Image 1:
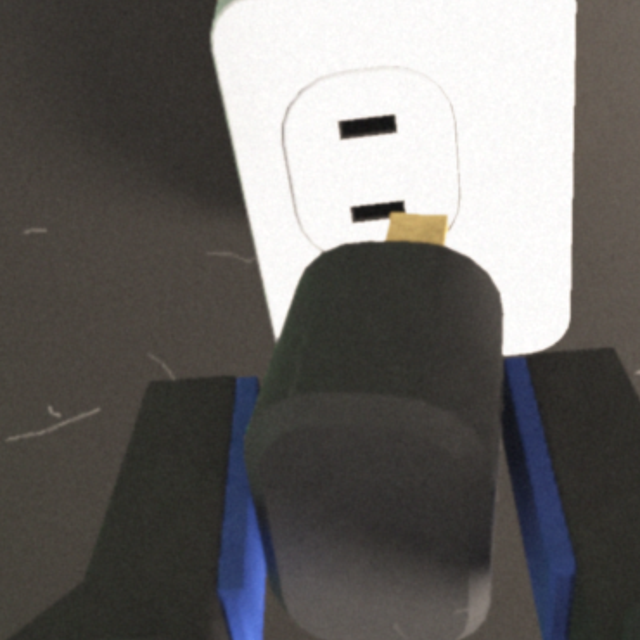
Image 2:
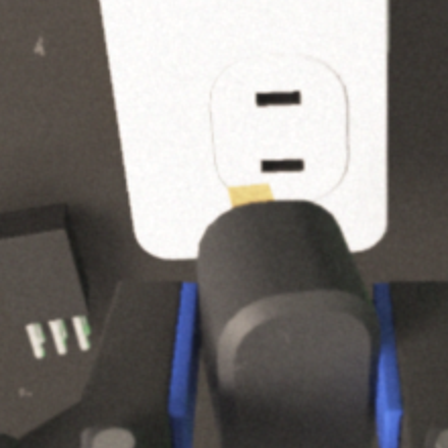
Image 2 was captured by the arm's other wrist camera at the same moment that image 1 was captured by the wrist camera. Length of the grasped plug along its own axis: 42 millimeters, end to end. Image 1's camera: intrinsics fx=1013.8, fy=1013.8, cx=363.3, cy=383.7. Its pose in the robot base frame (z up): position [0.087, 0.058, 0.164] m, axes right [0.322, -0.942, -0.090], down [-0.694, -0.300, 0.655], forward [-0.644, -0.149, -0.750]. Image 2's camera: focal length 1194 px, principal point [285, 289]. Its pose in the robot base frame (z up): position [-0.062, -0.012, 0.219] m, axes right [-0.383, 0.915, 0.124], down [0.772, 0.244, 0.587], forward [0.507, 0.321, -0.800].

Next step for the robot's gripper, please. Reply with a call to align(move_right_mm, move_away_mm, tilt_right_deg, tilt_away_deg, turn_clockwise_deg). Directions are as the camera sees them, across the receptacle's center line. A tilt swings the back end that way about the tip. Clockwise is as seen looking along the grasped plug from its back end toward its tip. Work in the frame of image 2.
align(4.6, -1.5, -10, 1, -3)
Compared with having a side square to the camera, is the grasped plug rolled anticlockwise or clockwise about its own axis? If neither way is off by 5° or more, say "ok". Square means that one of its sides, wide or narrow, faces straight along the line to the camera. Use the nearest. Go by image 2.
Clockwise
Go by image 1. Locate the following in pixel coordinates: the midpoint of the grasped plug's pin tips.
[421, 265]
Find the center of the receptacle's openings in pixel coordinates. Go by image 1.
[373, 170]
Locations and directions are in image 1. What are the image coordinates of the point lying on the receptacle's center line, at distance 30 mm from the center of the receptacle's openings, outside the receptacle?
[383, 301]
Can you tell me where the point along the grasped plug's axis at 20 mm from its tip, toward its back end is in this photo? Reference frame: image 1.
[400, 380]
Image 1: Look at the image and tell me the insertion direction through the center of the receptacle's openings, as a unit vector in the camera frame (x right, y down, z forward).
[-0.03, -0.65, 0.76]
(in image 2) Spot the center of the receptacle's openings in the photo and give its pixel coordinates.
[280, 133]
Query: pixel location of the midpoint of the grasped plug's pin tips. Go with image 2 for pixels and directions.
[249, 223]
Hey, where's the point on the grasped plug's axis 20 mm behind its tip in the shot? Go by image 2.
[271, 301]
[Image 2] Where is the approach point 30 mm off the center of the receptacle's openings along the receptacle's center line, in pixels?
[279, 233]
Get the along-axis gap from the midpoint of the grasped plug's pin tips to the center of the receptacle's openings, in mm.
25
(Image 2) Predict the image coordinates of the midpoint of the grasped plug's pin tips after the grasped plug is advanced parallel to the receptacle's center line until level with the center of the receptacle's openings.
[252, 139]
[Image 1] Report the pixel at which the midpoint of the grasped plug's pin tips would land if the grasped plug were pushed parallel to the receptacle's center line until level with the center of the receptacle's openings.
[407, 159]
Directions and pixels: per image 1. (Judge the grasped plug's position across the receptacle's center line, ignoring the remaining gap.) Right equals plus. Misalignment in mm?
5 mm
